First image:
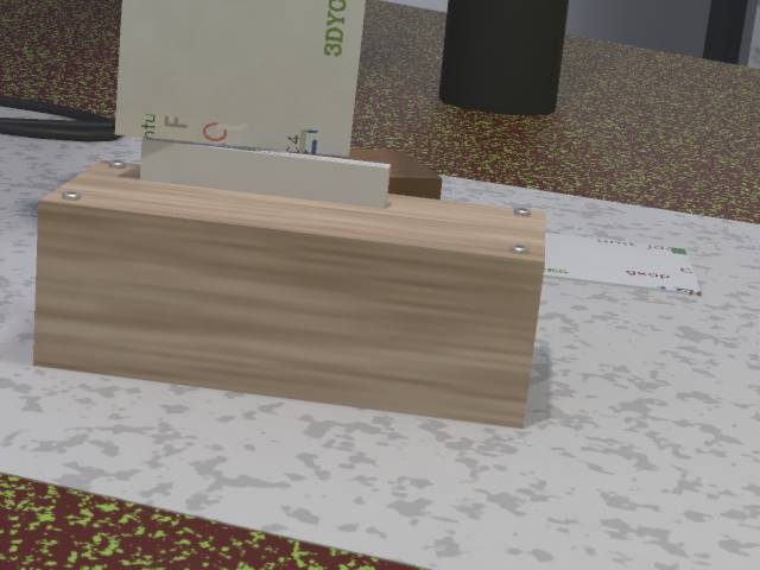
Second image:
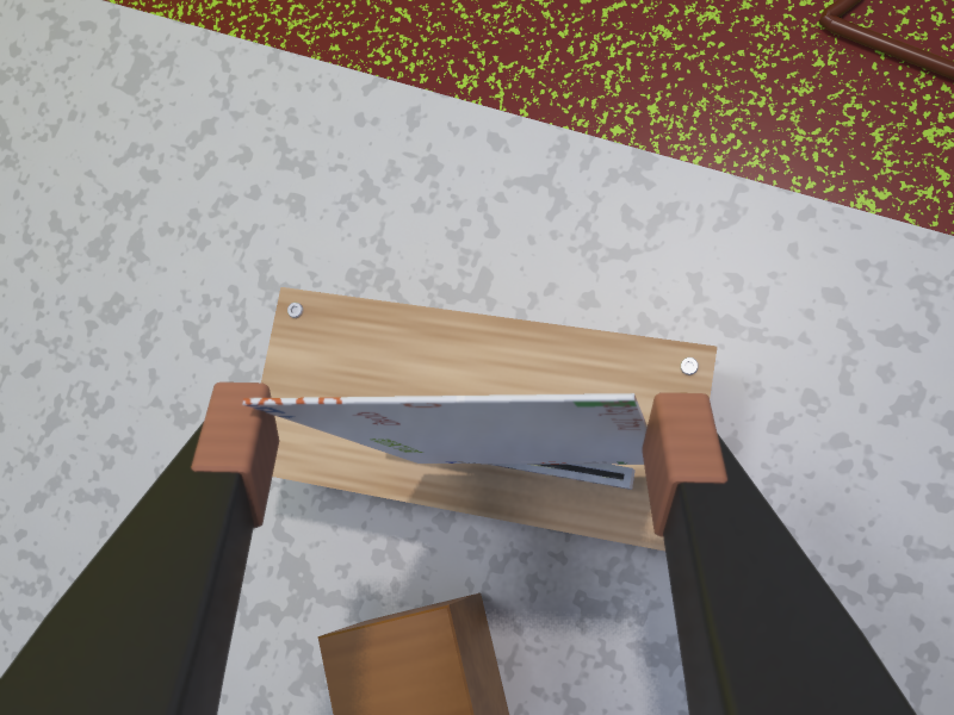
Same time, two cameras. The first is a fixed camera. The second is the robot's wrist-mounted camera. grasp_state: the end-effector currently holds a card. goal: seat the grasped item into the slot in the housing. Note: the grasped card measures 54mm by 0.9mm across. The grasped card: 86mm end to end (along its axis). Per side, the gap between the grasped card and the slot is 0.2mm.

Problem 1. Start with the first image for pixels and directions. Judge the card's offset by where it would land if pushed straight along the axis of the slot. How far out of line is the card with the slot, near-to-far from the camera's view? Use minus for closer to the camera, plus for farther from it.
+1 mm

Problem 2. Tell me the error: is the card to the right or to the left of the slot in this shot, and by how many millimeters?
To the left, 8 millimeters

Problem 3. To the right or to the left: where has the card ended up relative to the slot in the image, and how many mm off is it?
To the left, 8 mm

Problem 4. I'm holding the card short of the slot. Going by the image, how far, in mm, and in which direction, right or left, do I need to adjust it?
8 mm, right

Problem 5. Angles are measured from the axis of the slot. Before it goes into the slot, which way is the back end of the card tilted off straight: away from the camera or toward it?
The back end is tilted 3° toward the camera.
